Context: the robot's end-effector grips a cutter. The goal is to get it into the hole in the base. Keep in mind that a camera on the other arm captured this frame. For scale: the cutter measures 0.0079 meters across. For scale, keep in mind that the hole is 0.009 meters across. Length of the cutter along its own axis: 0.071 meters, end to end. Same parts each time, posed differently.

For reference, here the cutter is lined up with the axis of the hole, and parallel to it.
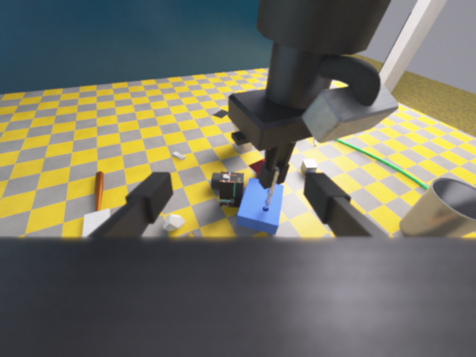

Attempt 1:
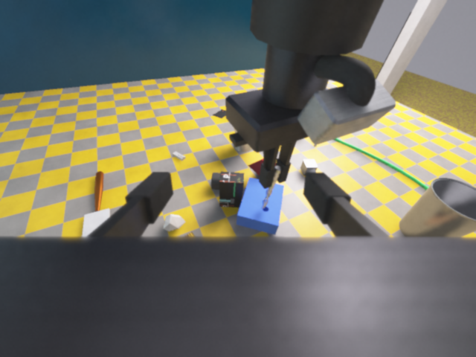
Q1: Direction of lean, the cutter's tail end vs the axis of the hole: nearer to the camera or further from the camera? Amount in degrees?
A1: 4 deg further
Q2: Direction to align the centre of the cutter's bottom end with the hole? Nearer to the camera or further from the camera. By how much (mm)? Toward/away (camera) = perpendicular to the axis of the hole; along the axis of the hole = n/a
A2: 2.8 mm further
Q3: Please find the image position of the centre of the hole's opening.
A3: (265, 209)
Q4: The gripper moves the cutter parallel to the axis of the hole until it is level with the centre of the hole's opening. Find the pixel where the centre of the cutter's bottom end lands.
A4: (262, 209)
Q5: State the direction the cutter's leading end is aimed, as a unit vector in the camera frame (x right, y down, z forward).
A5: [-0.15, 0.73, 0.67]

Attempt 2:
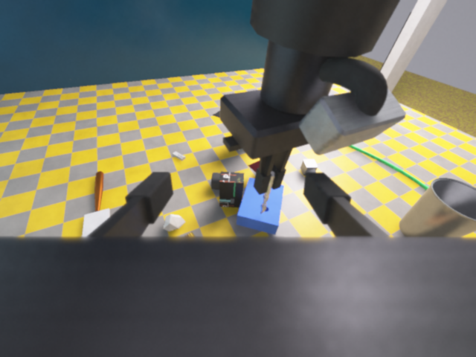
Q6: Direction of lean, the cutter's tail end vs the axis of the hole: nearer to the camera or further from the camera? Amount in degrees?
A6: 0 deg
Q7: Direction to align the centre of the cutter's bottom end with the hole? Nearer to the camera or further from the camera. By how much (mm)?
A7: 12.6 mm further
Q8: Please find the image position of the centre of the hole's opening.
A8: (265, 209)
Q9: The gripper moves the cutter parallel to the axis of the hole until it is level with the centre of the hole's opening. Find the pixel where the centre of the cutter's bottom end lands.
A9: (261, 215)
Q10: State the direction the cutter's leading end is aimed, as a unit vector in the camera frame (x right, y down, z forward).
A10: [-0.06, 0.70, 0.71]

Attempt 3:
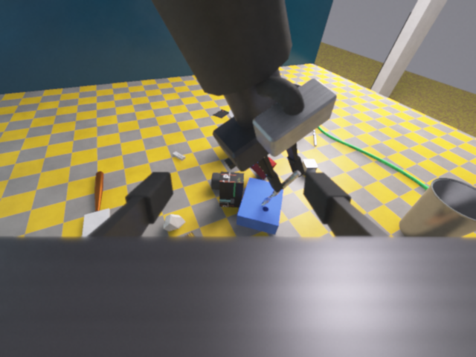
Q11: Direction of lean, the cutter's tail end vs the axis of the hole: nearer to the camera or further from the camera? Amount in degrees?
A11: 11 deg further
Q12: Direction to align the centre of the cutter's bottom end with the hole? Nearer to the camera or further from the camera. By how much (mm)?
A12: 6.0 mm nearer
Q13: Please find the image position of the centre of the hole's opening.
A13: (265, 209)
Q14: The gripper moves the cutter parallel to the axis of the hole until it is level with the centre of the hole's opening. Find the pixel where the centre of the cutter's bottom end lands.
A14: (262, 204)
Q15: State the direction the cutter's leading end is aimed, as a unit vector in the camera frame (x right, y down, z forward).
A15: [-0.54, 0.61, 0.57]
